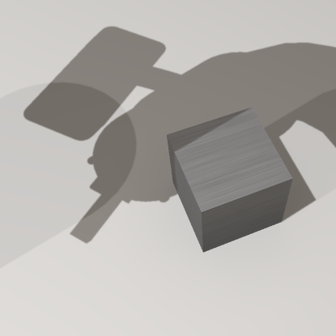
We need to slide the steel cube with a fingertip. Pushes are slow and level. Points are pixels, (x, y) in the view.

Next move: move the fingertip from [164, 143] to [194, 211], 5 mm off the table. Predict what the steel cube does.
It slides, and turns counterclockwise by about 40° (seen from above).
